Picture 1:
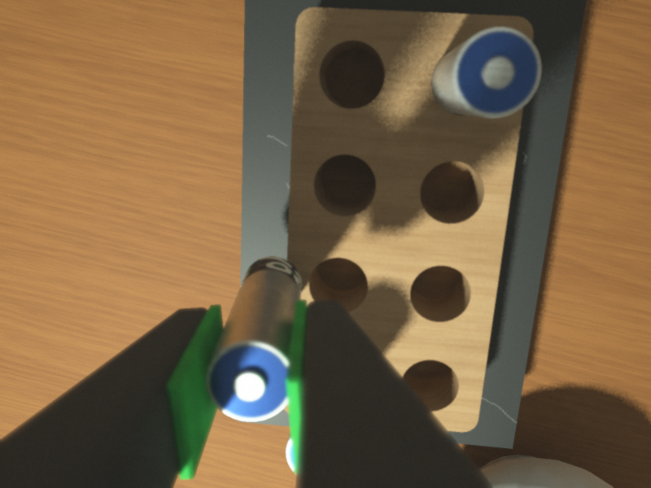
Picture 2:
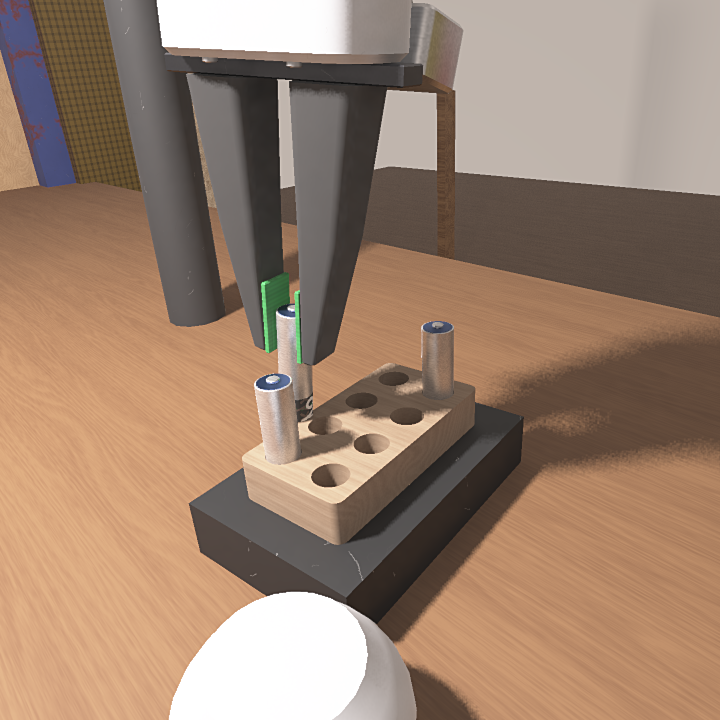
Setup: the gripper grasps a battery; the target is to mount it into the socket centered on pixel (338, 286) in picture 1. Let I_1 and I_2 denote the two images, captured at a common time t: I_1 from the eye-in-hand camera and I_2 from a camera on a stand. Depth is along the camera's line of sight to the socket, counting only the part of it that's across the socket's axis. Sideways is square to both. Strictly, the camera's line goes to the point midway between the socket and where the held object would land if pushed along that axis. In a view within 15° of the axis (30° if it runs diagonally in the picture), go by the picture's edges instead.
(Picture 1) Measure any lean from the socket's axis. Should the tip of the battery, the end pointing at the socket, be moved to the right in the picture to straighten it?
Yes

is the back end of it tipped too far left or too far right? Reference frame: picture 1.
right

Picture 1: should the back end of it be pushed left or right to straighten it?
left

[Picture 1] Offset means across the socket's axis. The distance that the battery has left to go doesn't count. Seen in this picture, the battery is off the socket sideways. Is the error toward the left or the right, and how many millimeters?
Toward the left, 15 mm

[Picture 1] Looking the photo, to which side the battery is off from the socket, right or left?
Left

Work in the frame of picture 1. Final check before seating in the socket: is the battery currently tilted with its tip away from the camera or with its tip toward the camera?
It is tilted with its tip 2° away from the camera.
